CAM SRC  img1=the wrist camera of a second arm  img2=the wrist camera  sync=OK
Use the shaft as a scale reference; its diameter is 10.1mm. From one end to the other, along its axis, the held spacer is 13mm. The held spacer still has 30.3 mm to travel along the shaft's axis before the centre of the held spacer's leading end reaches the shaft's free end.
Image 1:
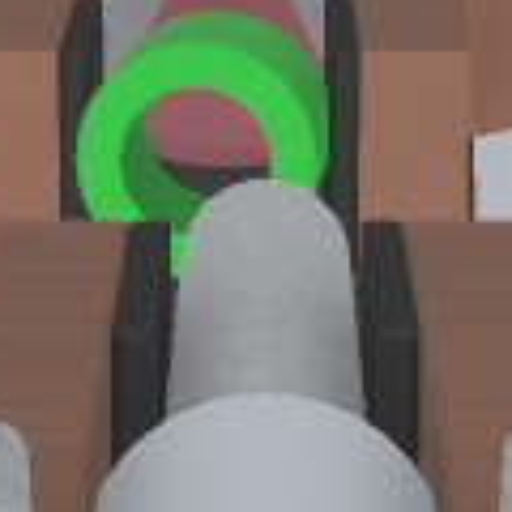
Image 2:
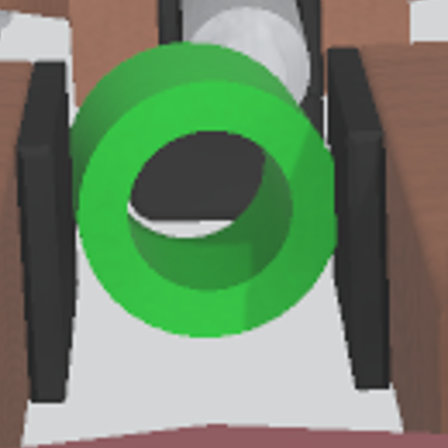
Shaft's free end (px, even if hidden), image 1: (265, 253)
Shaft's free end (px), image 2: (247, 75)
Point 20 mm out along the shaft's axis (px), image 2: (254, 131)
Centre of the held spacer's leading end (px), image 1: (195, 162)
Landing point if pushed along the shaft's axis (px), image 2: (185, 73)
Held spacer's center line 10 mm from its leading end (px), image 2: (204, 198)
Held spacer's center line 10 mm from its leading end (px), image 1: (212, 134)
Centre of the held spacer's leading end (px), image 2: (187, 162)
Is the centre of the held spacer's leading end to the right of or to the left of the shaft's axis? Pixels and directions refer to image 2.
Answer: Left
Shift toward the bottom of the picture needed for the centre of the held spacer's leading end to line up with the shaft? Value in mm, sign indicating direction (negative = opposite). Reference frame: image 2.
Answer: 0
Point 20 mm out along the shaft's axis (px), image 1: (265, 187)
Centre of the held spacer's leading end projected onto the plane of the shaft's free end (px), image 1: (185, 260)
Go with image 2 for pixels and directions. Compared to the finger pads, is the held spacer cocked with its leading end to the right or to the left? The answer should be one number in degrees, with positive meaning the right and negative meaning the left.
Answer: -6
